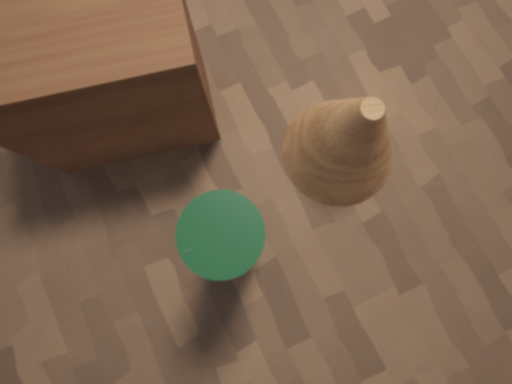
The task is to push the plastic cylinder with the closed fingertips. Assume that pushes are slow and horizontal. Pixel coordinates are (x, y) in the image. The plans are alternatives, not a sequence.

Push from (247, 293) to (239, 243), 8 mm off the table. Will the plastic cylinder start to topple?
No

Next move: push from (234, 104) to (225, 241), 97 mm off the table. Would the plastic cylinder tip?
Yes

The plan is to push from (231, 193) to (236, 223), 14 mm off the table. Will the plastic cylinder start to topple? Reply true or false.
false
